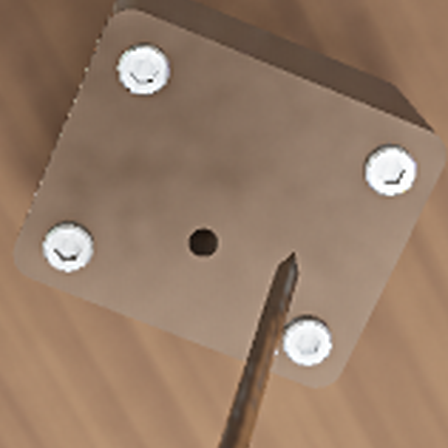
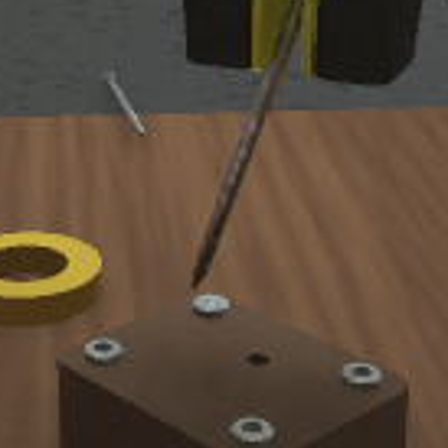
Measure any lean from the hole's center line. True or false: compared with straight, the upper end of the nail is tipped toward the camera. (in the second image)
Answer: False
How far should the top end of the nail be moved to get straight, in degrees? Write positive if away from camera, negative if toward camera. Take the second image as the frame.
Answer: -4°
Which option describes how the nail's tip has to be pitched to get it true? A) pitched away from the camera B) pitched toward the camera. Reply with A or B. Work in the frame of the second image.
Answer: A
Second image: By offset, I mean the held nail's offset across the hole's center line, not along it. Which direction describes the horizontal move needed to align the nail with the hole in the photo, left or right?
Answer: Right
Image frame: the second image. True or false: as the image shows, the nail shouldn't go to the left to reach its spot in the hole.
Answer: True
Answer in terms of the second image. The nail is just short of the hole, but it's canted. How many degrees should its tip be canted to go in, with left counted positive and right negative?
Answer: -18°
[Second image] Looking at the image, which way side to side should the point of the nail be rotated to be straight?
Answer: Right
